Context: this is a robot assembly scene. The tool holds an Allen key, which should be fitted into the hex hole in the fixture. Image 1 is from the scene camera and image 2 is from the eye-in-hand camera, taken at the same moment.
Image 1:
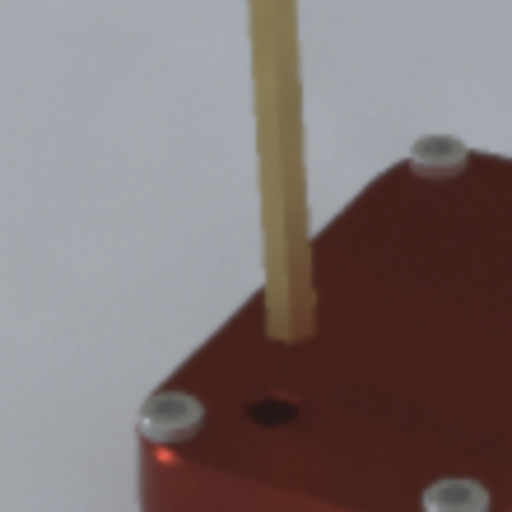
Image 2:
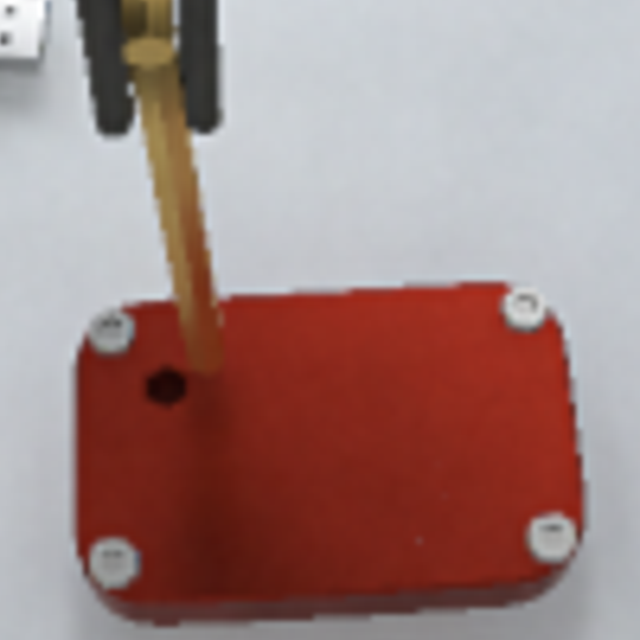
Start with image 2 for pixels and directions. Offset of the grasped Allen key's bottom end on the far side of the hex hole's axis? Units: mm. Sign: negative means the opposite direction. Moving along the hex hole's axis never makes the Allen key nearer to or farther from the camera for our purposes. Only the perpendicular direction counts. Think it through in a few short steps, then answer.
Image 2: tip at (207, 358), hex hole at (166, 384)
Image 1: tip at (291, 330), hex hole at (272, 408)
Let g be the gap along the axis, d the offset away from image 2's camera, and s the offset to the right in image 2
s ≈ 6.0 mm
In image 2 it looks 2.5 mm out along the axis: 0.4 g + 0.92 d - 0.03 s = 2.5
In image 1 it looks 8.0 mm out along the axis: 0.82 g + 0.24 d + 0.51 s = 8.0
Solving: g = 5.9 mm, d = 0.3 mm
Answer: 0.3

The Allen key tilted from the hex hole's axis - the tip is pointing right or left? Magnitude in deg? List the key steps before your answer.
Tip at (207, 358)
50 mm back along its center line: (173, 166)
If it were straight, that would be at (184, 174)
The difference has a component of 10.6 px left
At about 9.05 px/mm, that's 10.6 / 9.05 = 1.2 mm
Its rear end leans asin(1.2 / 50) = 1° that way, so its tip points right
Answer: 1° right

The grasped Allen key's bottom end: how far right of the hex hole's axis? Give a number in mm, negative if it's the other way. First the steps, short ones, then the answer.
Tip at (207, 358), hex hole at (166, 384)
Gap along the axis ≈ 5.9 mm
Pushed straight in, it lands at (209, 375)
Its miss has a component of 44.2 px right
Scale that way ≈ 7.33 px/mm
Offset = 44.2 / 7.33 = 6.0 mm
Answer: 6.0

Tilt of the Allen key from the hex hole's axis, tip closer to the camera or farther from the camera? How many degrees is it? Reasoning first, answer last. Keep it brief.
Tip at (207, 358)
50 mm back along its center line: (173, 166)
If it were straight, that would be at (184, 174)
The difference has a component of 9.3 px farther from the camera
At about 7.84 px/mm, that's 9.3 / 7.84 = 1.2 mm
Its rear end leans asin(1.2 / 50) = 1° that way, so its tip points closer to the camera
Answer: 1° closer

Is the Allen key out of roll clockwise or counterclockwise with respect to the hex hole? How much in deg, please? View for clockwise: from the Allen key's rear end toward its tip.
Can't tell exactly from this view: somewhere between 21° clockwise and 10° counterclockwise. A closer look or another angle would help.
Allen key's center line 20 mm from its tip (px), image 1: (282, 169)
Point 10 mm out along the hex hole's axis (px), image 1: (270, 328)
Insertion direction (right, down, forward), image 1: [-0.04, 0.89, 0.45]
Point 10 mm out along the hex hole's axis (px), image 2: (160, 354)
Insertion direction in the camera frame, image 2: [0.06, 0.54, 0.84]
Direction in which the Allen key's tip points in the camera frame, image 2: [0.08, 0.56, 0.82]
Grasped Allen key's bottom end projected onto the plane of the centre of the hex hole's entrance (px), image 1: (292, 376)

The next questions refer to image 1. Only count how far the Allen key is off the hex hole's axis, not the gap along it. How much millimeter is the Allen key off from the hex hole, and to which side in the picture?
2.2 mm to the right

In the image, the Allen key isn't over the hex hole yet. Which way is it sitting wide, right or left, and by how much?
Right, 2.2 mm
